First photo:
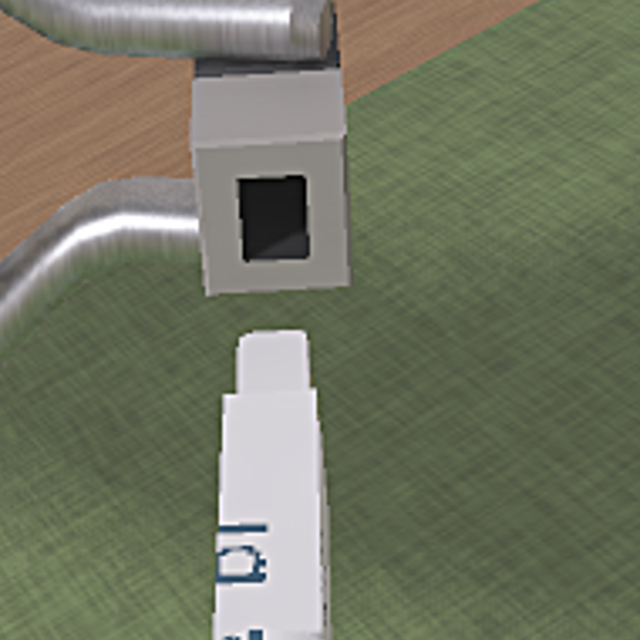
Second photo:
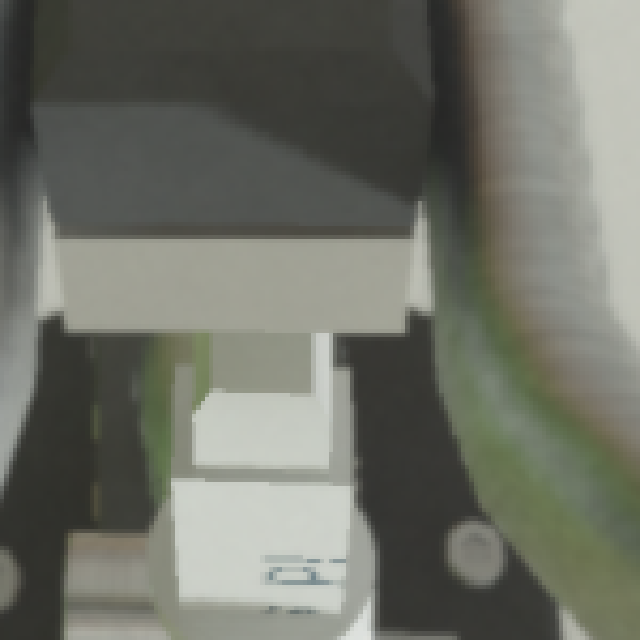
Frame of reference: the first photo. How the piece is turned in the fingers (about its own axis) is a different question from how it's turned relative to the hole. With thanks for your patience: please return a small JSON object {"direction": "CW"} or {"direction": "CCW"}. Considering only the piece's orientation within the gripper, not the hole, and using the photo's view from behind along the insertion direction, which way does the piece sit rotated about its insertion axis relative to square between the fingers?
{"direction": "CCW"}
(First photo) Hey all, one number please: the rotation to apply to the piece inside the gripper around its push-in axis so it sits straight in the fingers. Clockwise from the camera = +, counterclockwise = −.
5°
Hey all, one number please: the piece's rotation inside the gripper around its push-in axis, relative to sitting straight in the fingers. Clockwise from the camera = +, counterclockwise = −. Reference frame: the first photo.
-5°
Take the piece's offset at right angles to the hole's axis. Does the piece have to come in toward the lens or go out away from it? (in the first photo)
out
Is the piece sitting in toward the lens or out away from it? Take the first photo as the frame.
in
